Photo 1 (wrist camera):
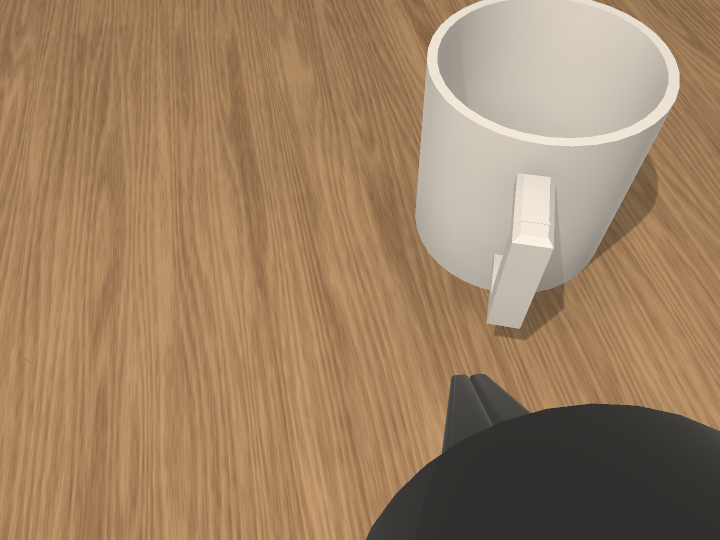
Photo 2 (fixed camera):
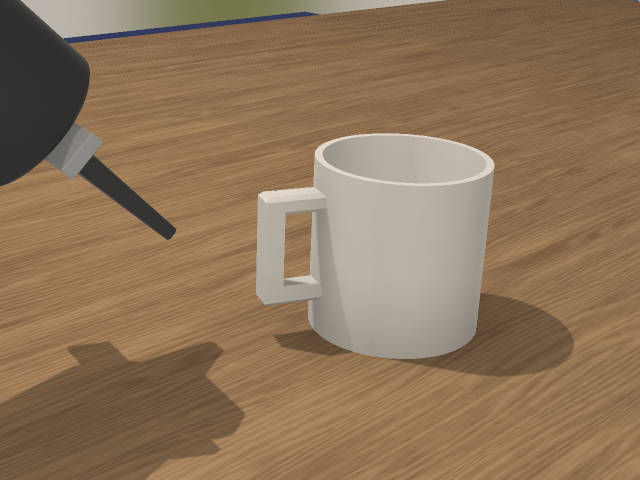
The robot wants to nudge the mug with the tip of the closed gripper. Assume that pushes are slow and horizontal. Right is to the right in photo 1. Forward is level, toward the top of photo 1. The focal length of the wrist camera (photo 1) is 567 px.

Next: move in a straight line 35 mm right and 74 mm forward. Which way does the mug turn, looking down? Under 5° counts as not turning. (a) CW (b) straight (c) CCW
c
